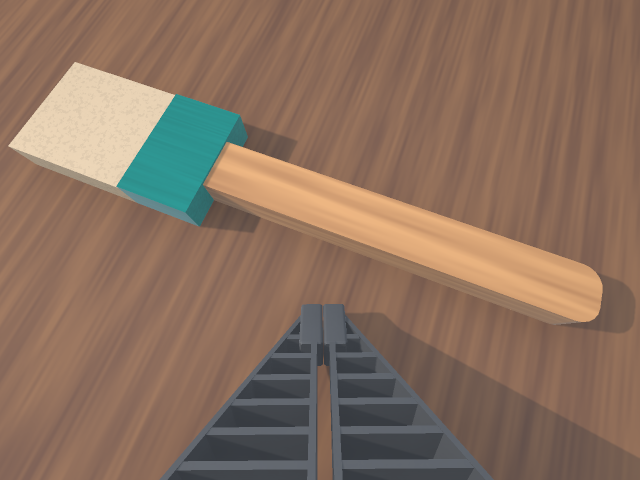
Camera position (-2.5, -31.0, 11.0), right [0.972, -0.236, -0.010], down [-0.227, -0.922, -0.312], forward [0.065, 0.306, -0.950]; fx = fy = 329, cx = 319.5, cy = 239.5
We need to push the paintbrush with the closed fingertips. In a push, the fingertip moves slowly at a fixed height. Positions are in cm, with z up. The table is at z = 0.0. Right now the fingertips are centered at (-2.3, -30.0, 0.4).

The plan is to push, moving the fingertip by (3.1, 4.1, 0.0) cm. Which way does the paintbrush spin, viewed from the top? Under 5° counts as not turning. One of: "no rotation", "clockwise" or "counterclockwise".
counterclockwise
